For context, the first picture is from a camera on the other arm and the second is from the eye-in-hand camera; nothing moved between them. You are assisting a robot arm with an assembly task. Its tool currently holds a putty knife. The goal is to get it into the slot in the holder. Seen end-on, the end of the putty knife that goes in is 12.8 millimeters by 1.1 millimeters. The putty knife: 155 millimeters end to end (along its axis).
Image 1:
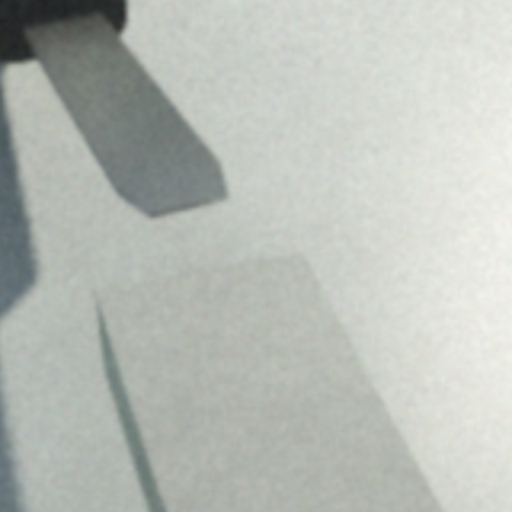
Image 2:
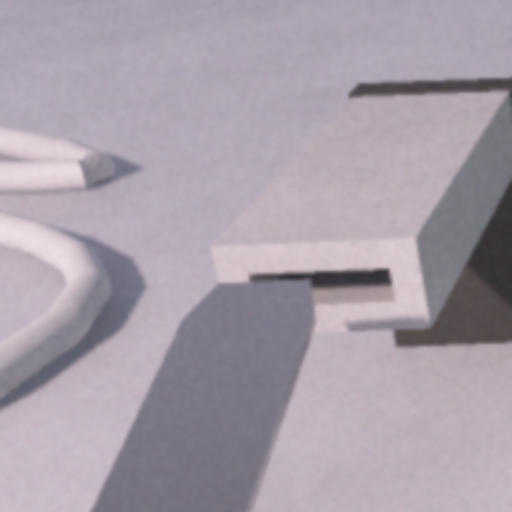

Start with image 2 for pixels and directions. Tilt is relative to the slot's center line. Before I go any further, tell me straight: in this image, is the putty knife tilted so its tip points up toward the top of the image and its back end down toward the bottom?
Yes

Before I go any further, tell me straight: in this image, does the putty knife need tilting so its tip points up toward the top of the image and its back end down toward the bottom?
No

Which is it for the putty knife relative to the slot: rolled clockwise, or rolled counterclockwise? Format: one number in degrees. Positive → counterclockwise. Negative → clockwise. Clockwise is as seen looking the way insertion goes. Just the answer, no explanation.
-1.9

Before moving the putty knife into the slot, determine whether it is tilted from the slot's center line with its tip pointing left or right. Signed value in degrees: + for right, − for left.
-4.3

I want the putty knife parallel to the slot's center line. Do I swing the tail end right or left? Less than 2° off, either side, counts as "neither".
Left

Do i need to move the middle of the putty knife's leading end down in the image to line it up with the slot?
Yes

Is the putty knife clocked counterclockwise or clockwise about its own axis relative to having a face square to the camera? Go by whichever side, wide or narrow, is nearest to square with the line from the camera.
Counterclockwise
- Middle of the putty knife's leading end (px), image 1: [189, 207]
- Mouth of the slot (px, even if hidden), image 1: [202, 311]
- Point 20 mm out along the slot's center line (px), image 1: [161, 211]
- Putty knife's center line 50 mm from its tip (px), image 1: [89, 64]
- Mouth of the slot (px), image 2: [322, 287]
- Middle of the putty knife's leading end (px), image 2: [265, 283]
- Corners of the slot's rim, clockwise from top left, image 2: [247, 273], [389, 268], [395, 301], [255, 307]
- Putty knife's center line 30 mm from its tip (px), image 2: [201, 439]
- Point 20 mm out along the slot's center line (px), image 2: [270, 358]
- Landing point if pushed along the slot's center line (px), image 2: [297, 244]
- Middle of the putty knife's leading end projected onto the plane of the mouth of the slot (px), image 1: [216, 268]

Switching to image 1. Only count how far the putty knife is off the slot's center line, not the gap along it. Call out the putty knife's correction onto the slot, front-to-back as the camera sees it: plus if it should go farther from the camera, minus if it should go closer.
+4.5 mm

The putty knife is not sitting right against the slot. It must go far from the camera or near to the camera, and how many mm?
Far from the camera, by 4.5 mm.

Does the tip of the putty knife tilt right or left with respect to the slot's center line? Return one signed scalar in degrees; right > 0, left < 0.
5.9

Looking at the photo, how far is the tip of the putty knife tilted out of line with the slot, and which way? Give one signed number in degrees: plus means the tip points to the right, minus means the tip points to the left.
5.9°
